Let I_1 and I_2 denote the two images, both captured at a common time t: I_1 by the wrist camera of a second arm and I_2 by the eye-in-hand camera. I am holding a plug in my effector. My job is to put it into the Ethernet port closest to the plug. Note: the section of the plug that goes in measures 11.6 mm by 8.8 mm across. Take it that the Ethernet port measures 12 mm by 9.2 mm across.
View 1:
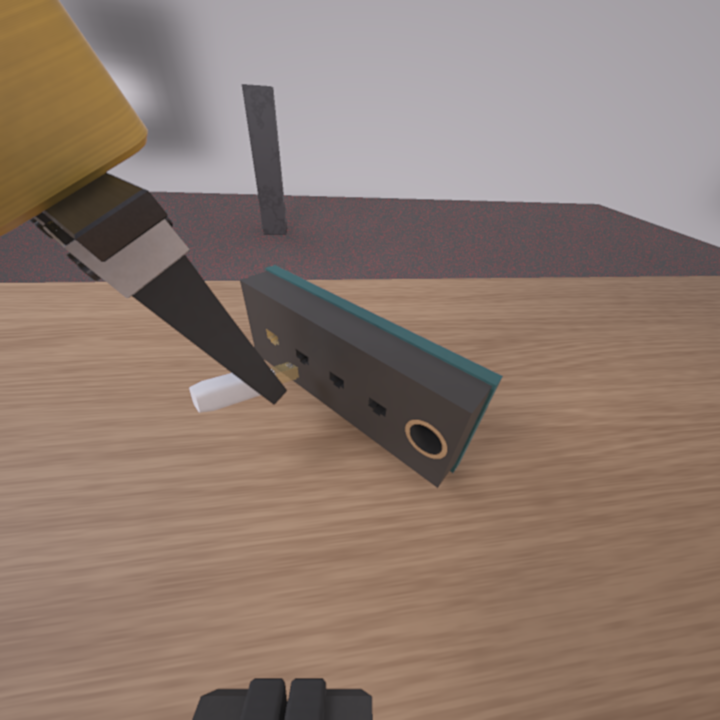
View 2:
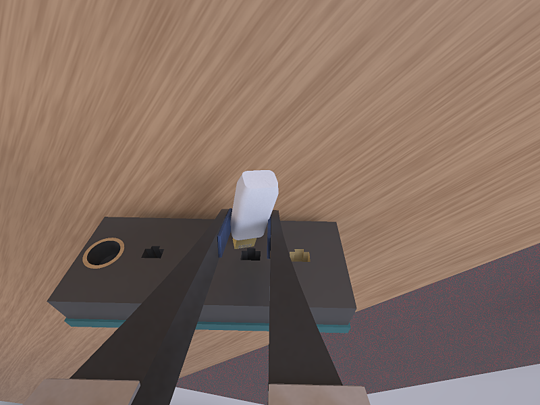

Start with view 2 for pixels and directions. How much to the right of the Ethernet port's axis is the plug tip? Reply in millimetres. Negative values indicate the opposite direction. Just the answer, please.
-4

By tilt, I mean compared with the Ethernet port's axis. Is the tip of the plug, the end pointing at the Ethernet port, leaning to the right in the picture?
No

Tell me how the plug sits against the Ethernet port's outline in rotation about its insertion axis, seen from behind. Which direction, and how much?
Counterclockwise, 18 degrees

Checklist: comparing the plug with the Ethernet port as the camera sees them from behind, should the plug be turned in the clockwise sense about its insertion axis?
Yes

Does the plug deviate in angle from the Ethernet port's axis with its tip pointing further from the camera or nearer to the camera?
further

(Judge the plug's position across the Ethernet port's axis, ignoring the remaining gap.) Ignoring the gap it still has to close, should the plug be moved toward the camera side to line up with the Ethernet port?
Yes
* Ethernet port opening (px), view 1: (302, 356)
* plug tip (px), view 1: (293, 369)
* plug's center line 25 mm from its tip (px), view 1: (253, 381)
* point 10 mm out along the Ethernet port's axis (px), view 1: (289, 364)
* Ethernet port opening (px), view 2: (250, 255)
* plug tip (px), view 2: (243, 243)
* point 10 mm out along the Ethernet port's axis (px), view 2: (250, 245)
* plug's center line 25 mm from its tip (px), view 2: (249, 219)
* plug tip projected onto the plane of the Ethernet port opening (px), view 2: (244, 253)
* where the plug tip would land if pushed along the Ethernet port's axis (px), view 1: (306, 361)
